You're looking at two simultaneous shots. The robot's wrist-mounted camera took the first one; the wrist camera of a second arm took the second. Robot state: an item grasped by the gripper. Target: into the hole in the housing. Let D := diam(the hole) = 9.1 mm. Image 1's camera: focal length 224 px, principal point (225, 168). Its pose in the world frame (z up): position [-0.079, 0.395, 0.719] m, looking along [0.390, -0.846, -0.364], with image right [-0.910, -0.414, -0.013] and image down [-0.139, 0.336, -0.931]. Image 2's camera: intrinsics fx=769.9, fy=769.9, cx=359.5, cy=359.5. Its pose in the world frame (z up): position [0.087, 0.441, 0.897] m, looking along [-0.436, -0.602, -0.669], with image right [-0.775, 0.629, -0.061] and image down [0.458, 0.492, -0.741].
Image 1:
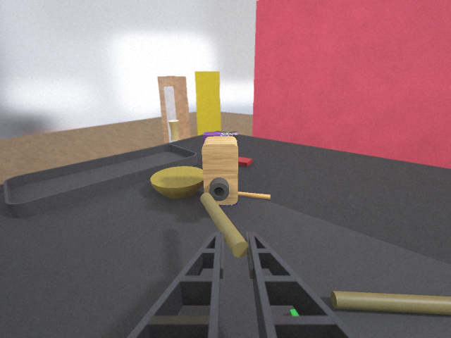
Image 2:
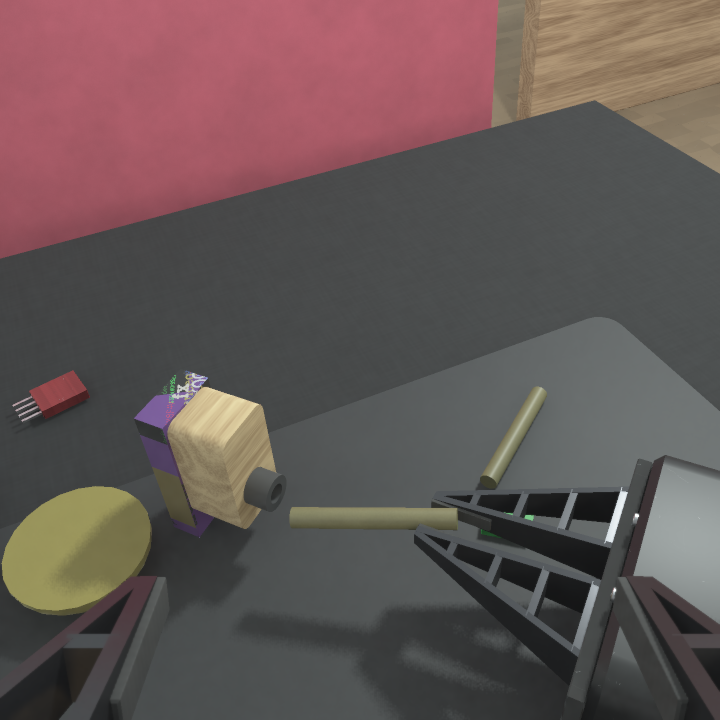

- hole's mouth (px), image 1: (218, 192)
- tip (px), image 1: (205, 198)
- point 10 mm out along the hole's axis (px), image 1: (218, 198)
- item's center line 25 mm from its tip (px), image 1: (215, 211)
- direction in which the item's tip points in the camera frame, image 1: [-0.33, -0.25, 0.91]
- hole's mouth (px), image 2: (276, 493)
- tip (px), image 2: (292, 517)
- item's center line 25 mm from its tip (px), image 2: (351, 518)
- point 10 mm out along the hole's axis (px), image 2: (296, 501)
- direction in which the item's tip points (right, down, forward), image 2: [-0.98, 0.03, 0.19]
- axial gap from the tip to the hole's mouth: 13.9 mm
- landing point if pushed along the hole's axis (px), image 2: (263, 506)
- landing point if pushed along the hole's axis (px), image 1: (207, 189)

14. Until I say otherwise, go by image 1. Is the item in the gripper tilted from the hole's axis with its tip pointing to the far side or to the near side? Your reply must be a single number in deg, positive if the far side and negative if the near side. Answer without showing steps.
8

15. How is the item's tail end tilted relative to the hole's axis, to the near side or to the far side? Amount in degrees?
8° to the near side

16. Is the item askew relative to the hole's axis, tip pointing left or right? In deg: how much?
19° left

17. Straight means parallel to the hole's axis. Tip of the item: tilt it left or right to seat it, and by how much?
Right by 19°

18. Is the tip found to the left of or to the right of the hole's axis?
left

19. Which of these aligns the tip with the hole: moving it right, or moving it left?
right

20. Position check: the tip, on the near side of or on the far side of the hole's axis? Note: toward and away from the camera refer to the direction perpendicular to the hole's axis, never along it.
near side

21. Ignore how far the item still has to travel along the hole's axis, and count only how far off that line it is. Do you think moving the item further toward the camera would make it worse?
Yes
